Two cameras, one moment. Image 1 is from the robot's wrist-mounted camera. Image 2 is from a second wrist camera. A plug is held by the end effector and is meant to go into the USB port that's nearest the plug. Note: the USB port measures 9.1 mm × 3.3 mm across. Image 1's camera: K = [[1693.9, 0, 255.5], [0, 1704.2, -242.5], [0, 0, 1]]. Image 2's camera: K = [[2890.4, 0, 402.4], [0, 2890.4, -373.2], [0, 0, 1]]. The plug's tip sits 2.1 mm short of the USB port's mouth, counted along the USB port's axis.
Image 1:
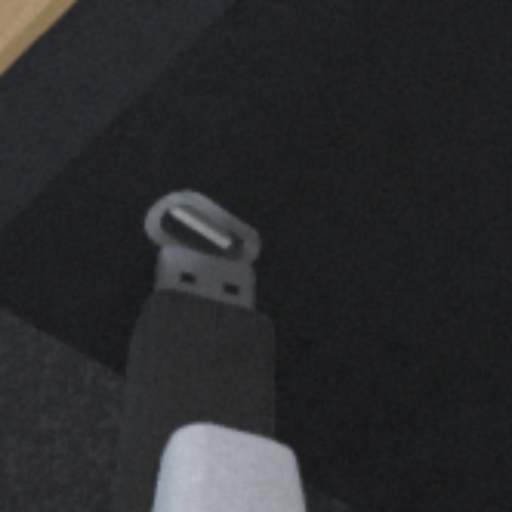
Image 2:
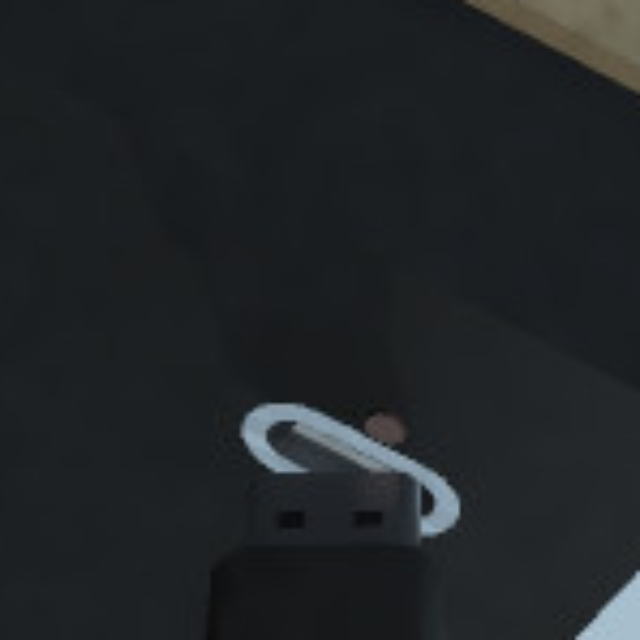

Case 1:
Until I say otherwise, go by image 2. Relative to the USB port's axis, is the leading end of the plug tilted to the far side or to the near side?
Far side
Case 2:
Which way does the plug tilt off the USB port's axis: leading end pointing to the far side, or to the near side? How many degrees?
Far side, 11°
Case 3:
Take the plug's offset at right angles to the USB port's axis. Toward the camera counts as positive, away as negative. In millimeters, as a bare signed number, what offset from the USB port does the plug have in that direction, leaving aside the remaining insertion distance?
1.1
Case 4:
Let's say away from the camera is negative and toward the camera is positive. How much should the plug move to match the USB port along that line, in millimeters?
-1.1 mm
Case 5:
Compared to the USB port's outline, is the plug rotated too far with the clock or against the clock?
against
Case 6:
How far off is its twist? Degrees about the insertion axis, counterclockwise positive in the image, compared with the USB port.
+28
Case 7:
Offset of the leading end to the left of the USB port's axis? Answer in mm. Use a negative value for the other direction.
0.5
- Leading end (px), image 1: (206, 264)
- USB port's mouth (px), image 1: (203, 234)
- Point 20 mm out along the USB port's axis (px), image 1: (265, 420)
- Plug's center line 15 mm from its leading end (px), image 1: (197, 413)
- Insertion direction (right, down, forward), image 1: [-0.25, -0.43, 0.87]
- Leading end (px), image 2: (334, 487)
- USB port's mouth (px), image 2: (350, 469)
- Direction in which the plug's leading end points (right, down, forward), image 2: [0.02, -0.47, 0.88]
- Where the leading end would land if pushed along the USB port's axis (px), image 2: (346, 452)
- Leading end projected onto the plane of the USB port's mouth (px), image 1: (200, 246)
